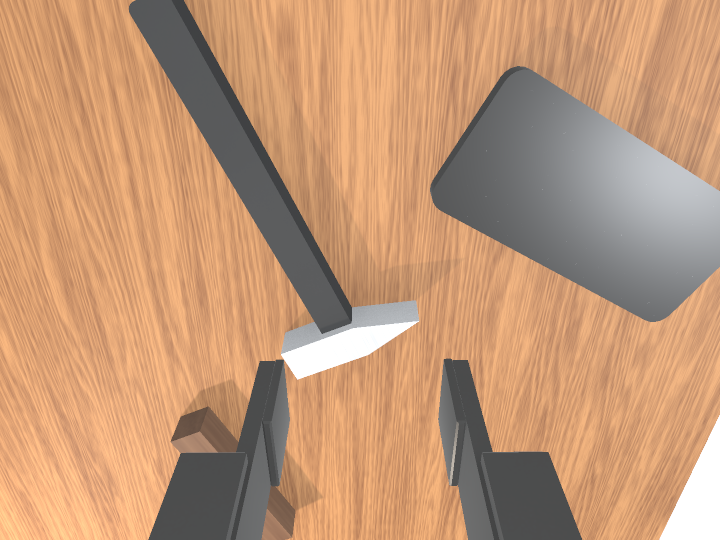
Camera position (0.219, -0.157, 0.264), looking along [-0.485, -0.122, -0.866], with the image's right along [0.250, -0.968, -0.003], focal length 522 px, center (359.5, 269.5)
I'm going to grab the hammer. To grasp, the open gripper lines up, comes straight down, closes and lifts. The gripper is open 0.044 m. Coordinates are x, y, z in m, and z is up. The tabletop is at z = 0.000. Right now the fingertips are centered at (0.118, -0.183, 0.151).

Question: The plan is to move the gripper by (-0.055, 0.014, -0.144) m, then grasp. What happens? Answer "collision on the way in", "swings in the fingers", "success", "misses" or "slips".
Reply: success

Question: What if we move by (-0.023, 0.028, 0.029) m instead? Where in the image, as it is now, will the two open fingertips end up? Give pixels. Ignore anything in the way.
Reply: (147, 513) and (320, 512)

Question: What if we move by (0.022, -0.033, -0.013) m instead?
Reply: (416, 327) and (565, 326)
